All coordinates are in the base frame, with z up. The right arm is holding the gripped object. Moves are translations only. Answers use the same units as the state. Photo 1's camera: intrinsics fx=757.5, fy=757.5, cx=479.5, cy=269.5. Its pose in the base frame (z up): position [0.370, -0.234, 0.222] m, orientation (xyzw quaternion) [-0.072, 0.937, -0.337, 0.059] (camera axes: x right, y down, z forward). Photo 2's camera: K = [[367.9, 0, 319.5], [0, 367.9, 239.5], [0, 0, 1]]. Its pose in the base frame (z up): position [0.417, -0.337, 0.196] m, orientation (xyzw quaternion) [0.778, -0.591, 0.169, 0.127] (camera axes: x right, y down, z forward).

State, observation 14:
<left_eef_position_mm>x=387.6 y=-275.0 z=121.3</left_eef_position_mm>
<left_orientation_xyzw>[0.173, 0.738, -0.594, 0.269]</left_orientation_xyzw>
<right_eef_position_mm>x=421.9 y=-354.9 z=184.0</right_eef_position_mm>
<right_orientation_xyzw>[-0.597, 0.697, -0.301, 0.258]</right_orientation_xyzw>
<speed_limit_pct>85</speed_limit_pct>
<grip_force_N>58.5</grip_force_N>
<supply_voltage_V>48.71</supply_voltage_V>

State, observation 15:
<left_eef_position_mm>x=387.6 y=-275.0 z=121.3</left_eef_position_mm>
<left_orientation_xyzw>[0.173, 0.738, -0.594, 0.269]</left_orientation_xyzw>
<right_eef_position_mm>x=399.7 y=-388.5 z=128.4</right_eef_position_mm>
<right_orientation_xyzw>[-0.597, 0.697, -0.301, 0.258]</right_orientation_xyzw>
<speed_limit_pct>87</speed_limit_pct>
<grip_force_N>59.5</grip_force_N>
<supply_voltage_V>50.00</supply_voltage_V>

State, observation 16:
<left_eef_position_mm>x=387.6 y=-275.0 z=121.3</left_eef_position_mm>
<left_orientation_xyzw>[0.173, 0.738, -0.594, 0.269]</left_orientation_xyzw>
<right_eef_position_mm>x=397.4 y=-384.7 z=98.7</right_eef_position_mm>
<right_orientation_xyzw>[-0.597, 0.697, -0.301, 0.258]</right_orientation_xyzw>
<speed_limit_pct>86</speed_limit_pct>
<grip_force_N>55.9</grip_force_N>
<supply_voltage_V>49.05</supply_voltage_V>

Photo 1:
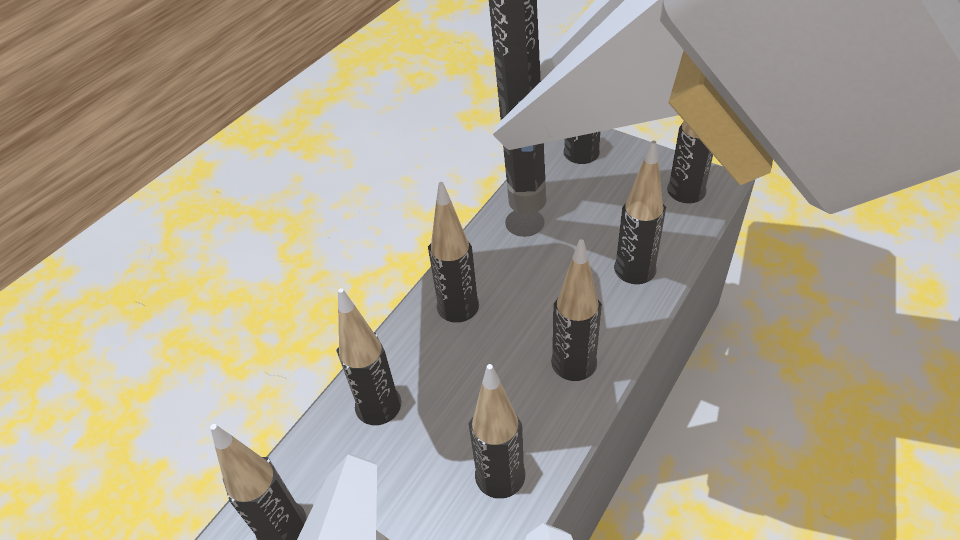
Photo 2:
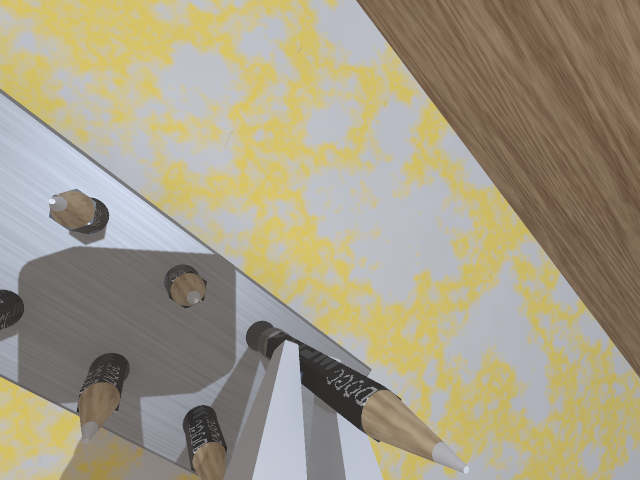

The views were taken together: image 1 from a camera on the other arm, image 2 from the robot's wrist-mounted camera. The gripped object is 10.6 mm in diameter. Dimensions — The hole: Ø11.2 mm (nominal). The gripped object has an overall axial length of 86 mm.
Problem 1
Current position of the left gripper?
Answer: x=387.6 y=-275.0 z=121.3

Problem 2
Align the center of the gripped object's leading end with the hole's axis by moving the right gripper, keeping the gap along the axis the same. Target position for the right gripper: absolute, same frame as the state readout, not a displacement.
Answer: x=397.9 y=-382.0 z=98.7
